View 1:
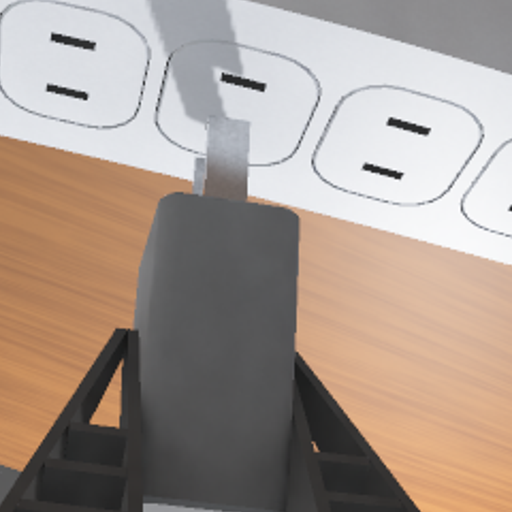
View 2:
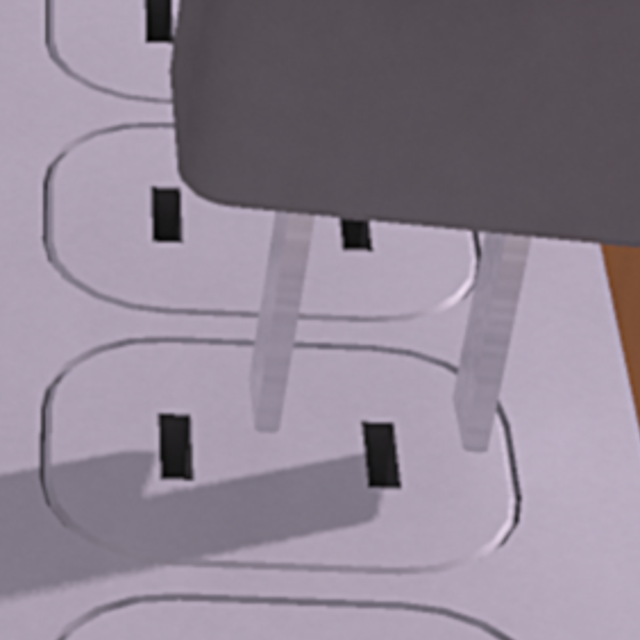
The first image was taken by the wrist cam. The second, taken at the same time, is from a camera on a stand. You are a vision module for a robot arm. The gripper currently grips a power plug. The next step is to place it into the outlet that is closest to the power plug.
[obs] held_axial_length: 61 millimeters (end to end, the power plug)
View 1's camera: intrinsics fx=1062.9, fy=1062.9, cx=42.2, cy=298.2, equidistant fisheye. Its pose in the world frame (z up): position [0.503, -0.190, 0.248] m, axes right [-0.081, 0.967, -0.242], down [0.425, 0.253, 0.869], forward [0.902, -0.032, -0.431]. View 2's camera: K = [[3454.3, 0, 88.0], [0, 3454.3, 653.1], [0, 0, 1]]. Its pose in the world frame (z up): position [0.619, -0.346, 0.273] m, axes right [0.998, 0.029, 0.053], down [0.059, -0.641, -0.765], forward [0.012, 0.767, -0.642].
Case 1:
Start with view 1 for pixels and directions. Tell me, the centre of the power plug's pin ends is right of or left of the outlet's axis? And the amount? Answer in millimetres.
1.1 mm left
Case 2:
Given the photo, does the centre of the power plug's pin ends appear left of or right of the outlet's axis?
left
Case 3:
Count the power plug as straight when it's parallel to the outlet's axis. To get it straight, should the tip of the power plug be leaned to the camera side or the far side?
Lean it 4.2° to the far side.
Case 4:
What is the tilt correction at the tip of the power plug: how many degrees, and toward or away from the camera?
4.2° away from the camera
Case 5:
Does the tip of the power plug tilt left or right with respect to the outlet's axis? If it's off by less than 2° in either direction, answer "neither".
left
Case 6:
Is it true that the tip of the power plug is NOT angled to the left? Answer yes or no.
no
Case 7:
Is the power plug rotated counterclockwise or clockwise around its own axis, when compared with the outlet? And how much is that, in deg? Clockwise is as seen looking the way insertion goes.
0.0°
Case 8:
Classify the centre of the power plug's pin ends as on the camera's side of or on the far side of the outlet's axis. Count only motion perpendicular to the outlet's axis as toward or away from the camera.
far side
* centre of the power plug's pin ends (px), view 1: x=221, y=140
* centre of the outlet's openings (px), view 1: x=234, y=107
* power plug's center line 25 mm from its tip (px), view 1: x=212, y=286
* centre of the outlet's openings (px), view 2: x=278, y=450
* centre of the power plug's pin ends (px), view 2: x=366, y=419
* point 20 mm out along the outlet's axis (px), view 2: x=309, y=173
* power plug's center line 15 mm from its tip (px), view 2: x=406, y=197
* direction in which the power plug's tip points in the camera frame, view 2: [-0.12, 0.83, 0.54]
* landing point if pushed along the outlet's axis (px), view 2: x=360, y=460
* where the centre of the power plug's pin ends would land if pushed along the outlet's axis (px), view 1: x=224, y=124
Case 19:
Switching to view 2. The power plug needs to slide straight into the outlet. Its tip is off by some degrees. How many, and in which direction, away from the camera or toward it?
7.2 degrees, toward the camera.
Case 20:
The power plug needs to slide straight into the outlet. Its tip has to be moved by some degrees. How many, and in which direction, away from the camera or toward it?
7.2 degrees, away from the camera.
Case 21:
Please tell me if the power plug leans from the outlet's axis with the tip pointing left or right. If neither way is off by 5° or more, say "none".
none
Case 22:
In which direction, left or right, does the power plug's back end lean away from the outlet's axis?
right
